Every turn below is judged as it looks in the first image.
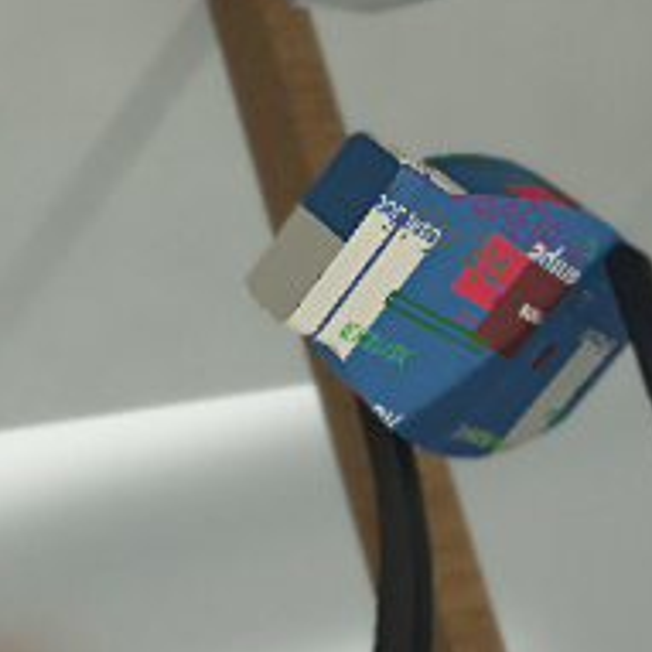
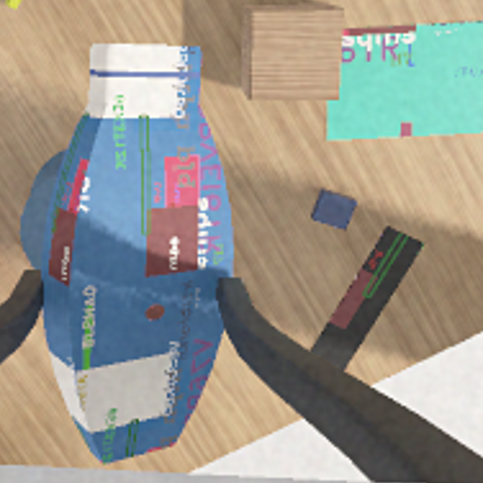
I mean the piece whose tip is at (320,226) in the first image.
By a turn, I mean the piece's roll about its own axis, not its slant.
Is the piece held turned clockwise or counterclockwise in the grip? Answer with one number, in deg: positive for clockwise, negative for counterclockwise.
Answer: -32
